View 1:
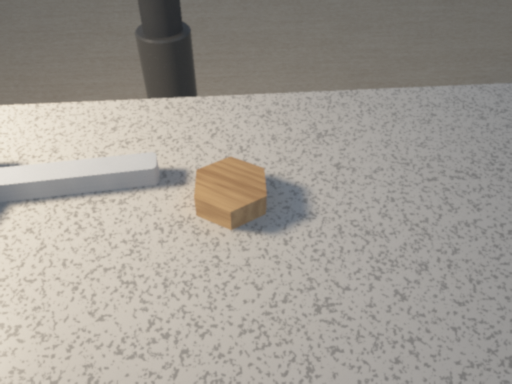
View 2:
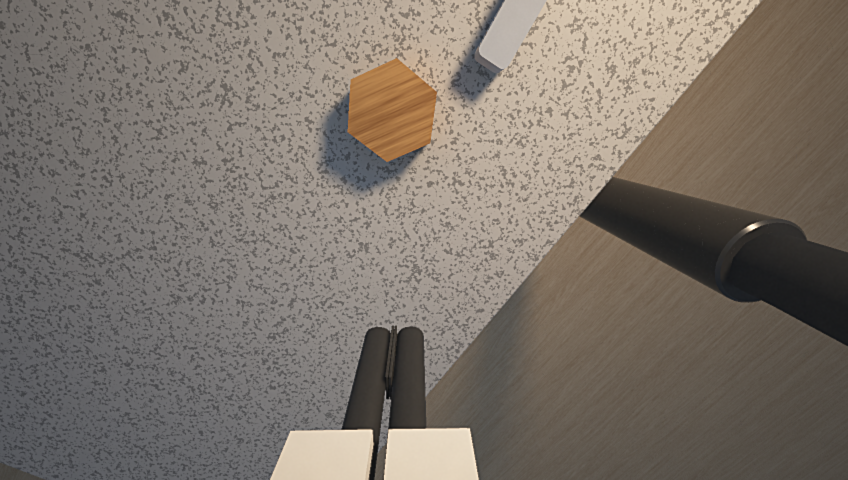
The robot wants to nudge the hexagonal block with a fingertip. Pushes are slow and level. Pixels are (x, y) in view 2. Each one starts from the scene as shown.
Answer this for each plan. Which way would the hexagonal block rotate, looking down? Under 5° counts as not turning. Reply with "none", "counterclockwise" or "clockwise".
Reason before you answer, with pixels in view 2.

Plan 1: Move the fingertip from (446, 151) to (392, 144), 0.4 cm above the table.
Center of mass: (392, 113)
Looking along the push, its line passes 2.6 cm left of the center of mass.
Pushing on the left turns it clockwise.
Answer: clockwise

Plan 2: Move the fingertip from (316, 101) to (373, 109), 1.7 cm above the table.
Center of mass: (392, 113)
Looking along the push, its line passes 0.1 cm left of the center of mass.
That leaves almost no lever to turn it.
Answer: none
